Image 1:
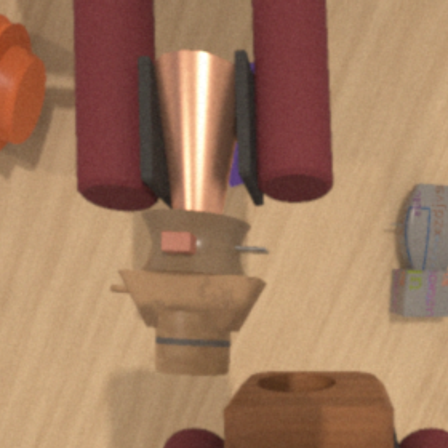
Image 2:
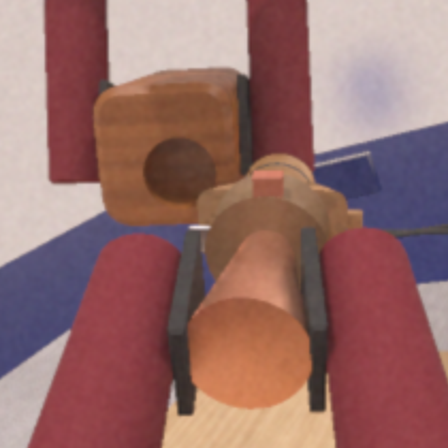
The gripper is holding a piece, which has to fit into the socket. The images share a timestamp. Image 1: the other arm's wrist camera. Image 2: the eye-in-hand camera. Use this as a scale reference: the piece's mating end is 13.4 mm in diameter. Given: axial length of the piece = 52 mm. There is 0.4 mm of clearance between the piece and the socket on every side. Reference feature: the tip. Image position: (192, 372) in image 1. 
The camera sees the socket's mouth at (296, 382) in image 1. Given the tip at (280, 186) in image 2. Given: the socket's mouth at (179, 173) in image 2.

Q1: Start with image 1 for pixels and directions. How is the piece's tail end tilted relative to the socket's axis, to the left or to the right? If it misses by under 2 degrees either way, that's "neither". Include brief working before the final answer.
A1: Tip at (192, 372)
50 mm back along its center line: (201, 89)
If it were straight, that would be at (172, 69)
The difference has a component of 24.7 px to the right
At about 6.14 px/mm, that's 24.7 / 6.14 = 4.0 mm
Its tail end leans asin(4.0 / 50) = 5° that way, so its tip points to the left
Final answer: Right
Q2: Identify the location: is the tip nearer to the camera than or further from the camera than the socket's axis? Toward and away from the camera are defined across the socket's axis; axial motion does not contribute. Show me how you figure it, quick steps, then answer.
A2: Image 1: tip at (192, 372), socket at (296, 382)
Image 2: tip at (280, 186), socket at (179, 173)
Let g be the gap along the axis, d the offset away from image 1's camera, and s the offset to the right in image 1
s ≈ -18.5 mm
In image 1 it looks 2.1 mm out along the axis: 0.97 g + 0.24 d + 0.03 s = 2.1
In image 2 it looks 16.4 mm across the axis (right is positive): 0.79 d - 0.62 s = 16.4
Solving: g = 1.2 mm, d = 6.2 mm
Final answer: Further
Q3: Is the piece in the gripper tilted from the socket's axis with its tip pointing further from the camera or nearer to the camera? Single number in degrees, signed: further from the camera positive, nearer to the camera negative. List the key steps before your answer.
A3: If it were straight, the piece would be seen about 78° from end-on
It's seen about 85° from end-on
Its tail end leans 85 - 78 = 7° further from the camera, so its tip points nearer to the camera
Final answer: -7
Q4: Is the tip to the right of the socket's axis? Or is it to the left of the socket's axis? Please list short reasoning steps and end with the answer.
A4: Tip at (192, 372), socket at (296, 382)
Gap along the axis ≈ 1.1 mm
Pushed straight in, it lands at (193, 378)
Its miss has a component of 103.2 px to the left
Scale that way ≈ 5.59 px/mm
Offset = 103.2 / 5.59 = 18.5 mm
Final answer: Left
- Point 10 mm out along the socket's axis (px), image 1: (295, 326)
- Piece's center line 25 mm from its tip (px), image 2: (267, 247)
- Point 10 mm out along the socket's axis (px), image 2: (169, 186)
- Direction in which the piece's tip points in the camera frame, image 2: [0.09, -0.35, 0.93]
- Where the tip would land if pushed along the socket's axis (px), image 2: (280, 184)
